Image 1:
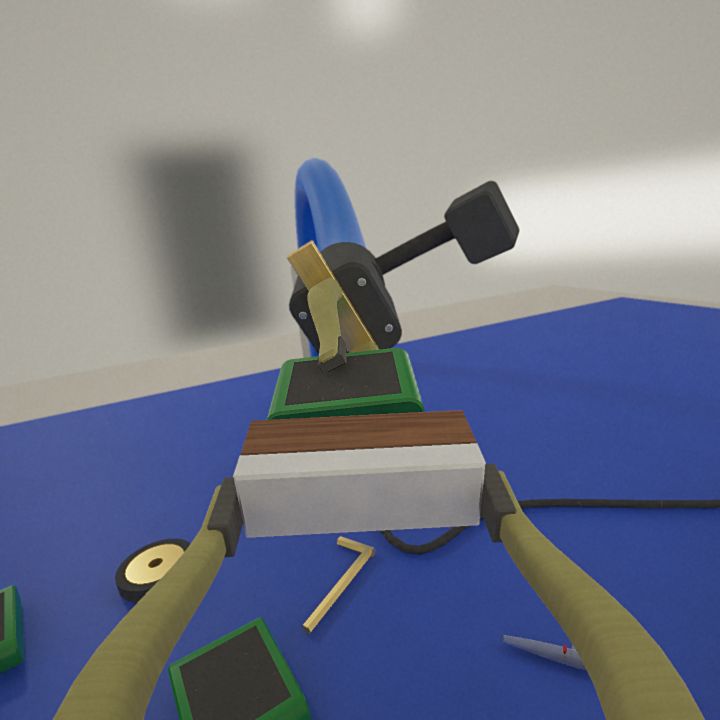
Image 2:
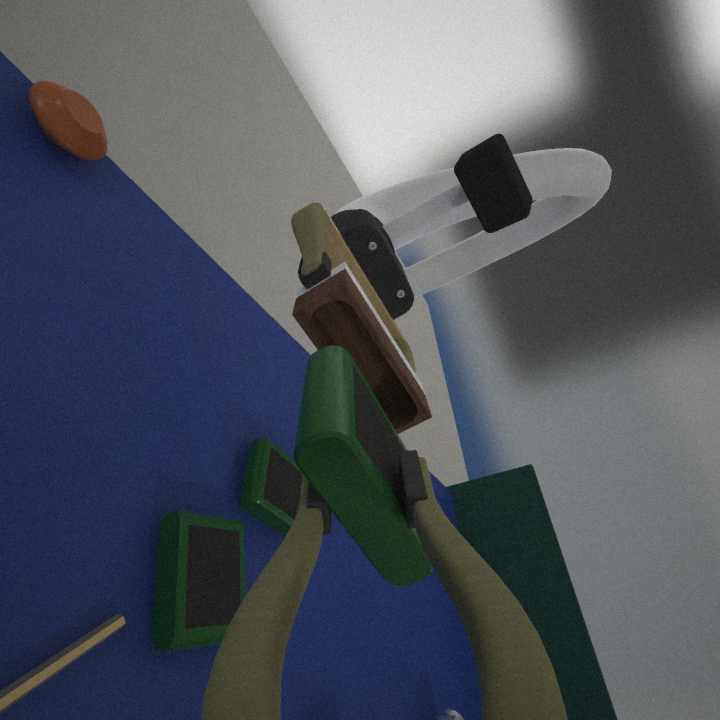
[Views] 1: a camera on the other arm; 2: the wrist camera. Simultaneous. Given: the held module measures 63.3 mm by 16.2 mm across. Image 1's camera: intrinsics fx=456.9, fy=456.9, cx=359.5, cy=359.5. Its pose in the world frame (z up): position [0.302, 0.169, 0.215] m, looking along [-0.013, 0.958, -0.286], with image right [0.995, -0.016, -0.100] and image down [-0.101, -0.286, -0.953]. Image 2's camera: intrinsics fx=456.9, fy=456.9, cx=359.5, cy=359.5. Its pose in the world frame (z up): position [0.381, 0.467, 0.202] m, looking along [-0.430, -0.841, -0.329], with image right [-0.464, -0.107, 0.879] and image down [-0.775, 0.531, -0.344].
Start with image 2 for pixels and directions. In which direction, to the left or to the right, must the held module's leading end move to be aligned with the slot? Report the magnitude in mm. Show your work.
Leading end at x=362, y=415, slot at x=366, y=369
Gap along the axis ≈ 21.8 mm
Pushed straight in, it lands at x=360, y=385
Its miss has a component of 7.7 px to the left
Scale that way ≈ 2.45 px/mm
Offset = 7.7 / 2.45 = 3.1 mm
Answer: 3.1 mm right

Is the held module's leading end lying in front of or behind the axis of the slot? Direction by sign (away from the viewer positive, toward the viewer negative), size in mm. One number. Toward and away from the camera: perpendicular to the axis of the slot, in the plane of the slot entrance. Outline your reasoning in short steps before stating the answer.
Image 2: leading end at x=362, y=415, slot at x=366, y=369
Image 1: leading end at x=345, y=423, slot at x=358, y=443
Let g be the gap along the axis, d the offset away from image 2's camera, and s the offset to the right in image 2
s ≈ -3.2 mm
In image 2 it looks 16.6 mm out along the axis: 0.49 g + 0.87 d + 0.02 s = 16.6
In image 1 it looks 8.2 mm out along the axis: 0.59 g - 0.36 d + 0.72 s = 8.2
Solving: g = 21.9 mm, d = 6.8 mm
Answer: 6.8

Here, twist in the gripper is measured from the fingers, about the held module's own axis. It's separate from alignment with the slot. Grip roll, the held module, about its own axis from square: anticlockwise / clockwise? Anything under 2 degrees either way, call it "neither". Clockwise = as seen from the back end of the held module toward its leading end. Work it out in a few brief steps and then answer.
Across its leading end, its midline runs from x=345, y=422 to x=379, y=407
Square in the fingers, that would run from x=343, y=416 to x=381, y=414
So it's rolled about 24° anticlockwise
Answer: Anticlockwise

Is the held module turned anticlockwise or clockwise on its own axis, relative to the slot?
Clockwise

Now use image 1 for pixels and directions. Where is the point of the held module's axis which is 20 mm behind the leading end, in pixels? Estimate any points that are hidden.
x=345, y=397

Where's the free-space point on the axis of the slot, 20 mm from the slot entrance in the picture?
x=357, y=412

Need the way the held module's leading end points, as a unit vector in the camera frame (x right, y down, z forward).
[0.03, 0.43, -0.90]

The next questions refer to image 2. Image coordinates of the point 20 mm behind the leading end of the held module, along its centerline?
x=364, y=450

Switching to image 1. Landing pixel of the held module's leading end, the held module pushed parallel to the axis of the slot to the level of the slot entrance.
x=345, y=458

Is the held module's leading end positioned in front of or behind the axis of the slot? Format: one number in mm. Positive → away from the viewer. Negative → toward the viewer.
6.0

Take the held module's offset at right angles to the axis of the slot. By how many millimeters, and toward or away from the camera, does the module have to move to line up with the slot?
6.0 mm toward the camera.
